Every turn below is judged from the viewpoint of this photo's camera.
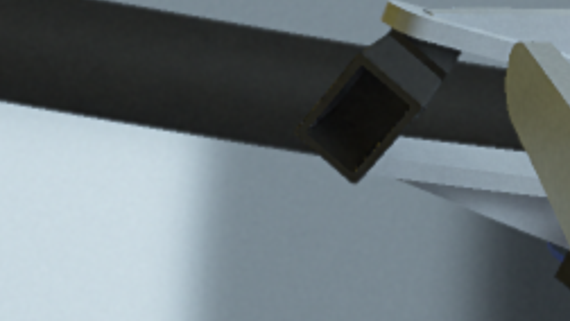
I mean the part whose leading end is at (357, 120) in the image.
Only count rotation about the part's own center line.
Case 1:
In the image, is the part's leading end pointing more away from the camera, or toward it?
toward

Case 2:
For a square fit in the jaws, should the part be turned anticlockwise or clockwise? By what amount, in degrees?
anticlockwise, 18°

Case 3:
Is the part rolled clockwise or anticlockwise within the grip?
clockwise
